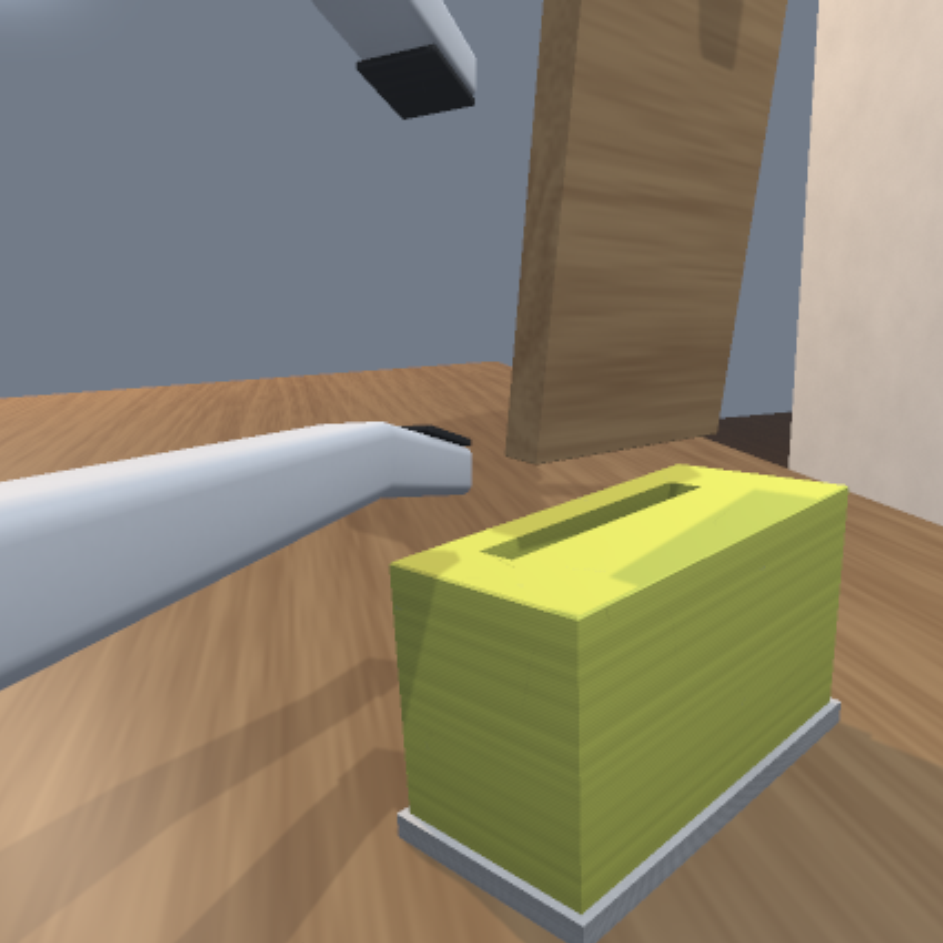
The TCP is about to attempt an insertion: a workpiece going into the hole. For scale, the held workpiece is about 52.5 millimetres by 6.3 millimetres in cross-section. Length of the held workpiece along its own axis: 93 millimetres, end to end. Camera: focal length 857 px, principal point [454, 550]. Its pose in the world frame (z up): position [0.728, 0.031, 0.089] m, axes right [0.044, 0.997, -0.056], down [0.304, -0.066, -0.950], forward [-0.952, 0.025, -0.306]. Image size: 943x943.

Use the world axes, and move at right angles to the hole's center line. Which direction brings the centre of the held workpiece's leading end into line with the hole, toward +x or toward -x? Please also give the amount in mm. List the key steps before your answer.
Move to the right ≈ -3.4 mm, along [0.22, 0.98, 0.00]
Move further from the camera ≈ -4.7 mm, along [-0.98, 0.22, 0.00]
x: -3.4 × 0.22 + -4.7 × -0.98 = 3.9 mm
So: +x, 3.9 mm
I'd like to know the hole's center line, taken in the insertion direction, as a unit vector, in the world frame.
[0.00, 0.00, -1.00]
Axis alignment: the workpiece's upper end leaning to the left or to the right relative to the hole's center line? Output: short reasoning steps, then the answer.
Tip at [622, 444]
50 mm back along its center line: [663, 120]
If it were straight, that would be at [623, 120]
The difference has a component of 40.5 px to the right
At about 6.75 px/mm, that's 40.5 / 6.75 = 6.0 mm
Its upper end leans asin(6.0 / 50) = 7° that way, so its tip points to the left
So: right
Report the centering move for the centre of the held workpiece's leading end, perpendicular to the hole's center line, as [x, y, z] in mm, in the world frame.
[3.8, -4.4, 0.0]
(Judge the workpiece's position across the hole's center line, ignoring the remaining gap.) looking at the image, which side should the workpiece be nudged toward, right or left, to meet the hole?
left
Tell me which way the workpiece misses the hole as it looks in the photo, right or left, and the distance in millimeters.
Right, 3.4 millimeters
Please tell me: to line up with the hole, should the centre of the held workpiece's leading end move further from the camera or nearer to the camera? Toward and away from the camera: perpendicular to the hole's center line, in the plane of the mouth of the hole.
nearer
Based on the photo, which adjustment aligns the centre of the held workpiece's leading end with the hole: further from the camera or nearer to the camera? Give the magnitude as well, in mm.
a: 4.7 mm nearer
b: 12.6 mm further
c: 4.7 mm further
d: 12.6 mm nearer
a
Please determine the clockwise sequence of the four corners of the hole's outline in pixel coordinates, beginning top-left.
[478, 551], [669, 482], [701, 486], [512, 560]
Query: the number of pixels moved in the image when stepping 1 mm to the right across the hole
6.0
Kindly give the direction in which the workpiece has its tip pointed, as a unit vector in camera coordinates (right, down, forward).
[-0.06, 0.95, 0.32]
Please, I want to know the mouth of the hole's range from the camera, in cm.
14.8 cm
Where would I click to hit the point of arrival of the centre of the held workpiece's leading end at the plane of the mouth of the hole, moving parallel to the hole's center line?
[621, 508]
